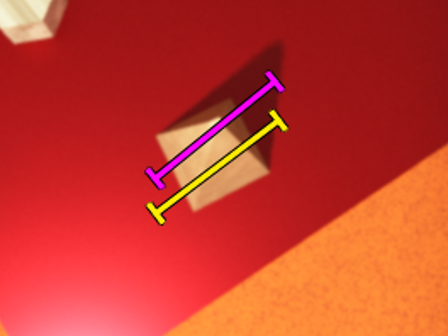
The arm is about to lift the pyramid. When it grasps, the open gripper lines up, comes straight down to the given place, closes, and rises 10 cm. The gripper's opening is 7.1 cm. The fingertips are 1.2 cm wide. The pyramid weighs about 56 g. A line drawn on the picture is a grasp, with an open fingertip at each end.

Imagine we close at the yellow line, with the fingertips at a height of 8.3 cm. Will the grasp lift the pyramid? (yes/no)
no
